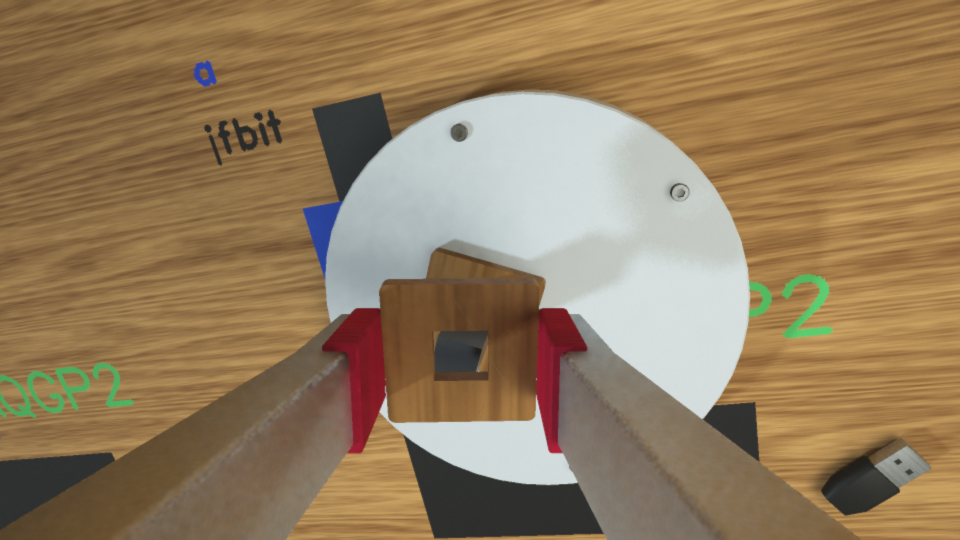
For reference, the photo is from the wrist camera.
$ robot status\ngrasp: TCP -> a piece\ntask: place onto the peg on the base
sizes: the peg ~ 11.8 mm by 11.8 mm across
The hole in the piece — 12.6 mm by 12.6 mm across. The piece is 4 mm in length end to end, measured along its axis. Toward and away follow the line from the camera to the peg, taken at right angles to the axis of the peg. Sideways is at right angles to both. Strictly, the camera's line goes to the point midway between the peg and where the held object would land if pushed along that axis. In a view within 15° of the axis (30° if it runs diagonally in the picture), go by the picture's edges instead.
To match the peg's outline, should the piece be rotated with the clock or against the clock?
with
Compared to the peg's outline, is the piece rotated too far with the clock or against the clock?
against
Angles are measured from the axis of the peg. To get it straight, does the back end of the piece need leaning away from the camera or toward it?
Away from the camera
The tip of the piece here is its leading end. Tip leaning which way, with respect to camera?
Away from the camera.
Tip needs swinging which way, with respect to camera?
Toward the camera.
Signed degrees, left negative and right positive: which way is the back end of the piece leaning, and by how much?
+10°
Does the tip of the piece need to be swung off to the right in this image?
Yes.
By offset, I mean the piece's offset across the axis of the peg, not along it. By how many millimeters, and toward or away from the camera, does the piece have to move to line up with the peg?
10.6 mm away from the camera.
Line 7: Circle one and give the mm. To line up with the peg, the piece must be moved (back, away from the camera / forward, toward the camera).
Back, away from the camera, 10.6 mm
